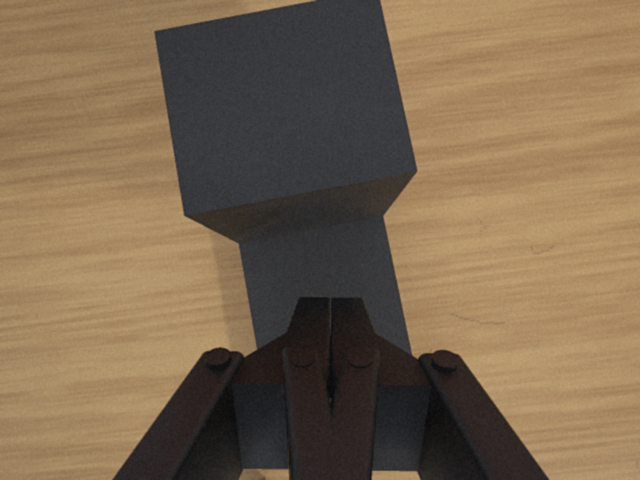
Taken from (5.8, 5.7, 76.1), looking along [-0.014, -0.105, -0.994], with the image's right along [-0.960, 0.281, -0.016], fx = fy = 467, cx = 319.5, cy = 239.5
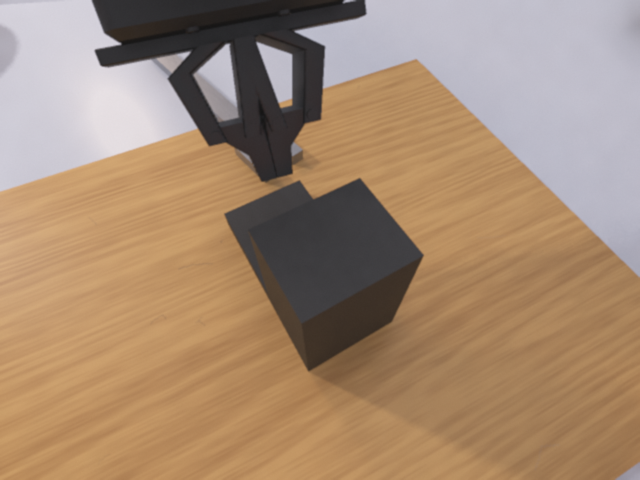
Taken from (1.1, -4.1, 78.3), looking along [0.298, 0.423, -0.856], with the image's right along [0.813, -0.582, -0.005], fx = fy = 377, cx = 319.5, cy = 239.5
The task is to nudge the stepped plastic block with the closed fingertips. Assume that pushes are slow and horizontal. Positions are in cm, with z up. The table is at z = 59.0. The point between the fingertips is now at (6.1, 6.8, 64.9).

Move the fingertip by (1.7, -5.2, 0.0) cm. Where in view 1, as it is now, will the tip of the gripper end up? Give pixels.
(202, 151)

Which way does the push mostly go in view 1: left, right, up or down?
up

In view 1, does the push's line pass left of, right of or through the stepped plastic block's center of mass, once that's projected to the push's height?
Left of it

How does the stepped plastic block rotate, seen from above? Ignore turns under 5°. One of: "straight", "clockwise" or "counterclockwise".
clockwise
